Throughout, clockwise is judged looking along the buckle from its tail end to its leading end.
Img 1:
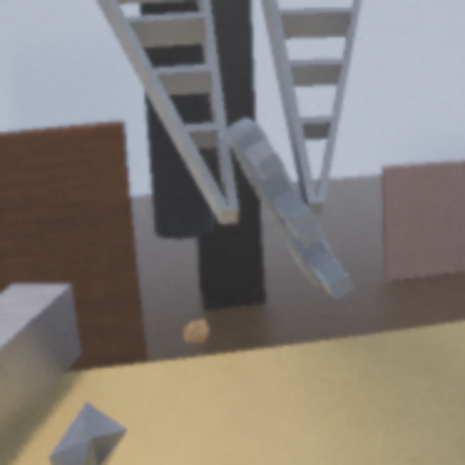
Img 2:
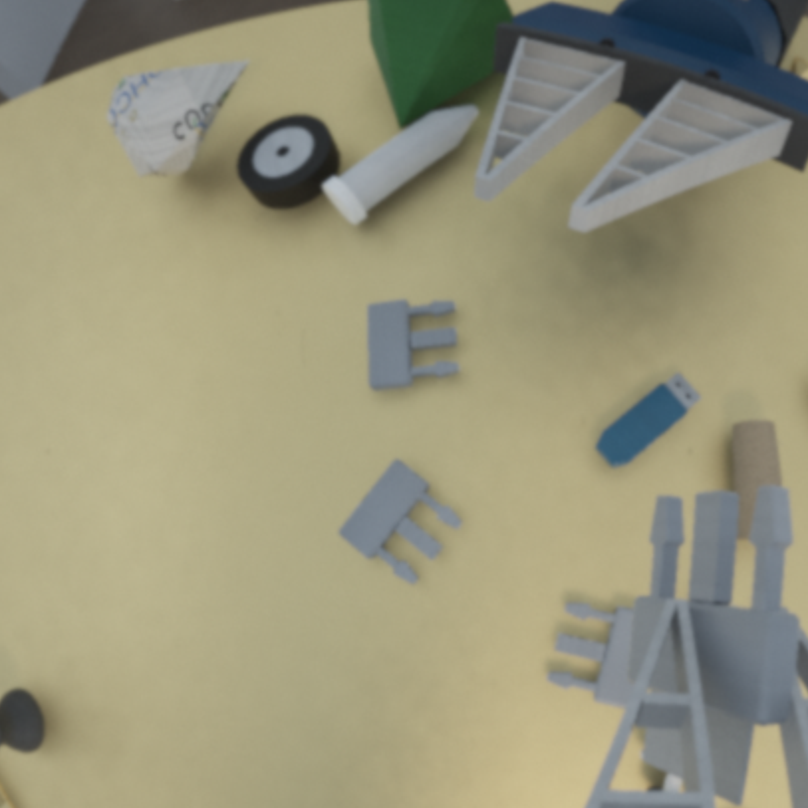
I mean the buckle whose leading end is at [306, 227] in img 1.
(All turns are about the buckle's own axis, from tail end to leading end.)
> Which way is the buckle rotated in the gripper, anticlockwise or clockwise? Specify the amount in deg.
27° clockwise
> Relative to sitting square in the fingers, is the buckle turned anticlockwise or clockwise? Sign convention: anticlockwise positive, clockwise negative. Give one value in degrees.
-27
